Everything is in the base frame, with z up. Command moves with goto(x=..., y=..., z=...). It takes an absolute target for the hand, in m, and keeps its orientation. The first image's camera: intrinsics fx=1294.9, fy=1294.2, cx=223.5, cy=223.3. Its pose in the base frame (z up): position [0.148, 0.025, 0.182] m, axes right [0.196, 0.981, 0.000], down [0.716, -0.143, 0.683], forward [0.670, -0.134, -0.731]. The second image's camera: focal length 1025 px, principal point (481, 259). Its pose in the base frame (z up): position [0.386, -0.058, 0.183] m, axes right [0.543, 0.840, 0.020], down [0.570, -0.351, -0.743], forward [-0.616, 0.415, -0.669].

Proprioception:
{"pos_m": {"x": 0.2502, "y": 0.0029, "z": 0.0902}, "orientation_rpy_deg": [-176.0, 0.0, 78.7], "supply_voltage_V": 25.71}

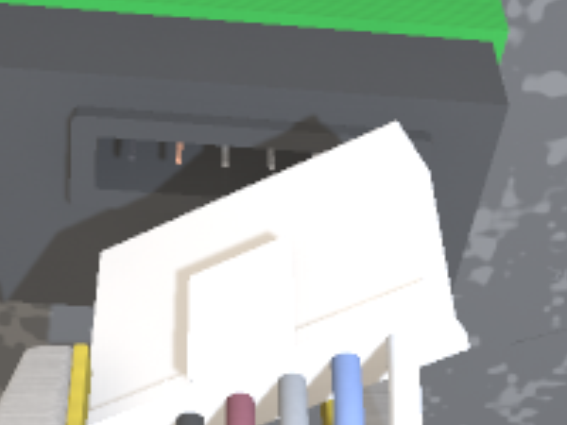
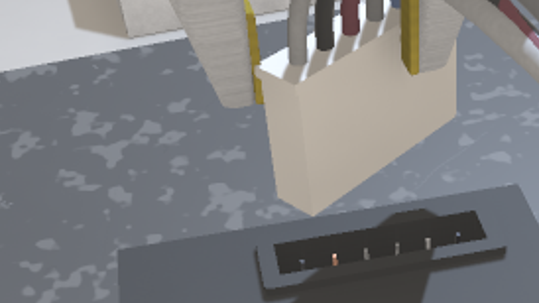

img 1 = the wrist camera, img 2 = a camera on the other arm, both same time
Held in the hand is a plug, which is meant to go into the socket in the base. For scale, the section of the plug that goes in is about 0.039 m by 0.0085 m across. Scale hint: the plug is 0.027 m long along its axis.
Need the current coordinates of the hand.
{"x": 0.2502, "y": 0.0029, "z": 0.0902}
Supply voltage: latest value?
25.71 V
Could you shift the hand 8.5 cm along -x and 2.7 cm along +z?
goto(x=0.1652, y=0.0029, z=0.1172)
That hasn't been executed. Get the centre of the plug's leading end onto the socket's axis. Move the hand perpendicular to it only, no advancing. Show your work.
Now at {"x": 0.2502, "y": 0.0029, "z": 0.0902}
Move by {"x": 0.0067, "y": -0.0024, "z": 0.0000}
x: 0.2502 + 0.0067 = 0.2569
y: 0.0029 - 0.0024 = 0.0005
z: 0.0902 + 0.0000 = 0.0902
Answer: goto(x=0.2569, y=0.0005, z=0.0902)
